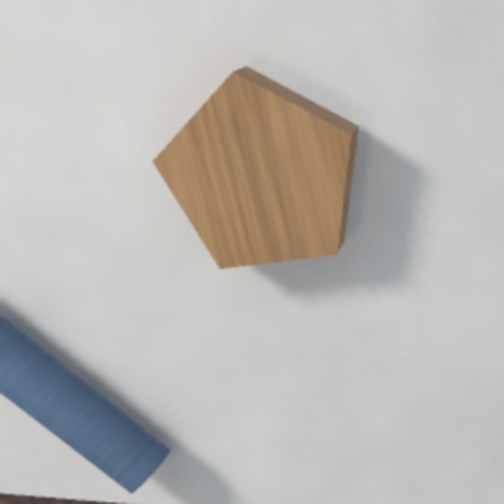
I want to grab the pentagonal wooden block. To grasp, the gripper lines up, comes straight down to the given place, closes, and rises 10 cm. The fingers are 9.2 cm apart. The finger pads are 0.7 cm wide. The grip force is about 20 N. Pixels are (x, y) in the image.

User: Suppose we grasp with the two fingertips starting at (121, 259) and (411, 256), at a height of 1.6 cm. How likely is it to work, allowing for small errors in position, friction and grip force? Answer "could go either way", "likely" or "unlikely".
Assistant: could go either way
